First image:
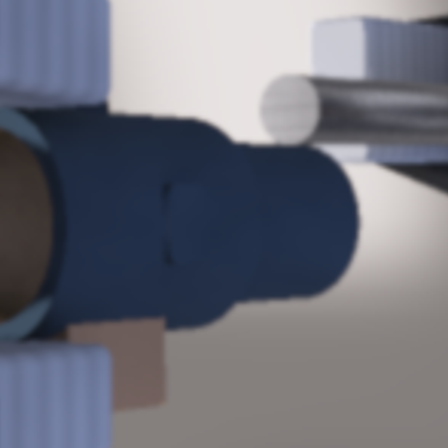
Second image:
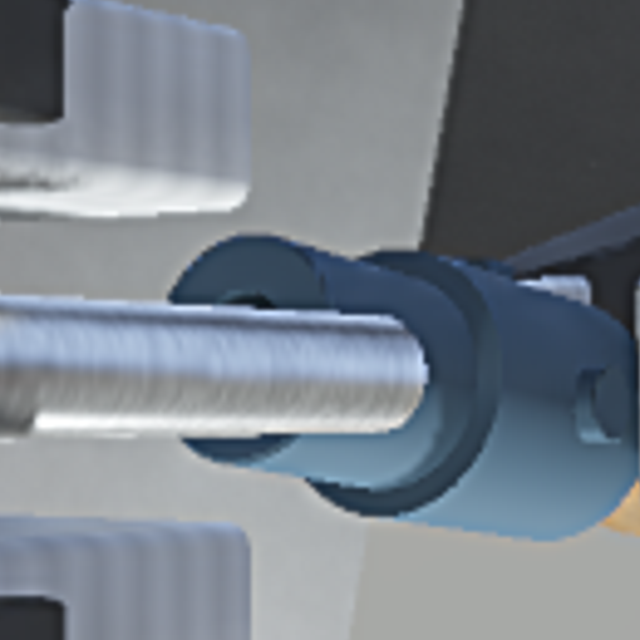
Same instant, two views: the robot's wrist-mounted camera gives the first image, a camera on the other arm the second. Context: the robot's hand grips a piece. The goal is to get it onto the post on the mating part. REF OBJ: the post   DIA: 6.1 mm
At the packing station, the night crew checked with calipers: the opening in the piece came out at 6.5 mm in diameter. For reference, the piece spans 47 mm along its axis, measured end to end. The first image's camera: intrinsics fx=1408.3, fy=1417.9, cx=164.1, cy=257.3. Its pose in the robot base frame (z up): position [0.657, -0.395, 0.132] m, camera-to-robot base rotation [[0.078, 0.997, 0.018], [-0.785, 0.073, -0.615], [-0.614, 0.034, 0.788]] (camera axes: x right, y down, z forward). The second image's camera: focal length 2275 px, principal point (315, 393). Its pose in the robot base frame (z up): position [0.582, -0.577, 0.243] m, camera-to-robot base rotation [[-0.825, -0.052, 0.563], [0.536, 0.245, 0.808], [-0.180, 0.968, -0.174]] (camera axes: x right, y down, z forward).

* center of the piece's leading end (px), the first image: (301, 221)
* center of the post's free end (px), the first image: (288, 109)
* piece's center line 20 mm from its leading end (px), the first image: (131, 223)
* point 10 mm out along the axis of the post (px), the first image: (220, 106)
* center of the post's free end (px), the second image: (375, 374)
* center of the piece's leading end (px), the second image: (239, 347)
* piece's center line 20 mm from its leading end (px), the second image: (436, 393)
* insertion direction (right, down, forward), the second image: [-0.56, 0.00, -0.83]
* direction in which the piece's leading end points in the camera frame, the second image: [-0.59, -0.13, -0.80]
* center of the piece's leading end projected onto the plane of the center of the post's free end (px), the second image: (229, 347)
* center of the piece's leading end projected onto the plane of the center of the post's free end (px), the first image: (307, 221)
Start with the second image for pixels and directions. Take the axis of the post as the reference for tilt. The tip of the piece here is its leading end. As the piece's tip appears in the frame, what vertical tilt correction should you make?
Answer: Tip tilted down
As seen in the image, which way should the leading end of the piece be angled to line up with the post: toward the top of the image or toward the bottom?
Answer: bottom
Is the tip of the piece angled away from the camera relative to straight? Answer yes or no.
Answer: yes
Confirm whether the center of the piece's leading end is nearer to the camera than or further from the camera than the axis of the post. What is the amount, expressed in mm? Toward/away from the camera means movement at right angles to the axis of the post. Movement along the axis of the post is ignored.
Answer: 9.6 mm further
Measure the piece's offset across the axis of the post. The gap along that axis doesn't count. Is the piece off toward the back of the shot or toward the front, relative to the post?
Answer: Toward the back
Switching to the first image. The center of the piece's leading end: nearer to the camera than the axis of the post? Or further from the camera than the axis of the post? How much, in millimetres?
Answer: 1.7 mm nearer
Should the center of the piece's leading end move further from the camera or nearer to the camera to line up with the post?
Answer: further
